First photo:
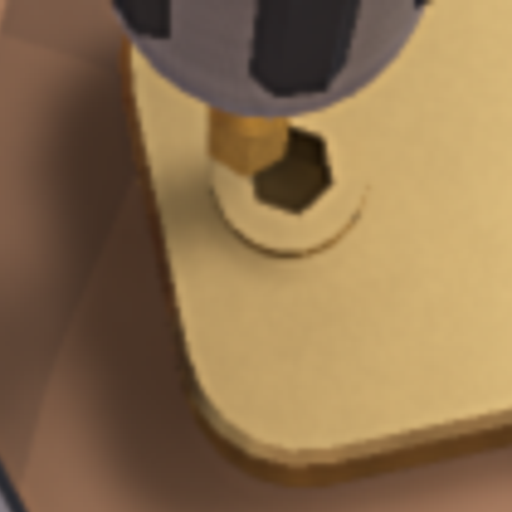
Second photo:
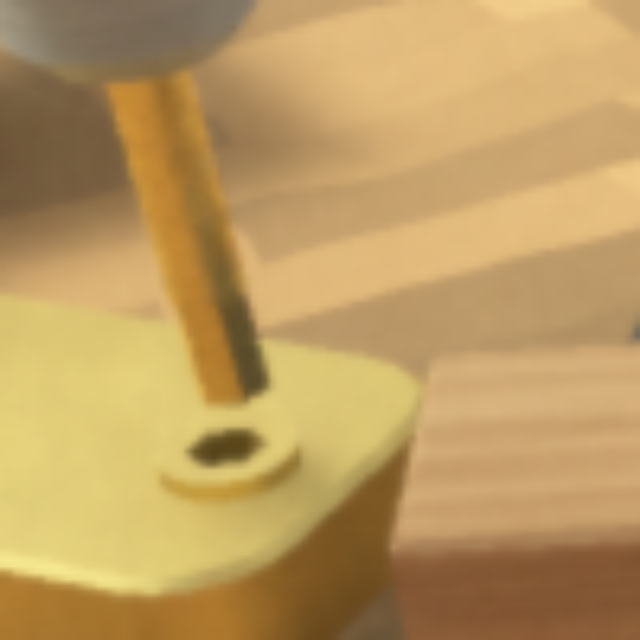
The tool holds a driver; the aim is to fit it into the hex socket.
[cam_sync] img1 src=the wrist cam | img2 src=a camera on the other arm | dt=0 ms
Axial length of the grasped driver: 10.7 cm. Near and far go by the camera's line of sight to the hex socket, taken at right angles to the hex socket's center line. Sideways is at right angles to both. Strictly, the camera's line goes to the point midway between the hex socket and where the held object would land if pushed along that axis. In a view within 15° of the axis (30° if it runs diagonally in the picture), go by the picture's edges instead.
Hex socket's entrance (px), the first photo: (290, 169)
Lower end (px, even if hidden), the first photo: (244, 134)
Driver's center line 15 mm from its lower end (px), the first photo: (253, 62)
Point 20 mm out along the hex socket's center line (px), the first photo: (291, 83)
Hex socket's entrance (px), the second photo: (226, 447)
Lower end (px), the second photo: (235, 392)
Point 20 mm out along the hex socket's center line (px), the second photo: (181, 249)
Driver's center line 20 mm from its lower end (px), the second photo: (178, 186)
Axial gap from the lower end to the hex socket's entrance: 7.0 mm
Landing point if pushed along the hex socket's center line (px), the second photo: (250, 460)
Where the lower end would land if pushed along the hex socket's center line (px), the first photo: (246, 162)
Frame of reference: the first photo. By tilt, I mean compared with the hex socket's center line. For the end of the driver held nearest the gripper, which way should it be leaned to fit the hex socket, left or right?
left
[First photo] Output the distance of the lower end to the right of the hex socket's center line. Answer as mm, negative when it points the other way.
-3.4
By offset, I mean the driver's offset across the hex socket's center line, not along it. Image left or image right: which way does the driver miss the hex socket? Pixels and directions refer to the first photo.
Image left
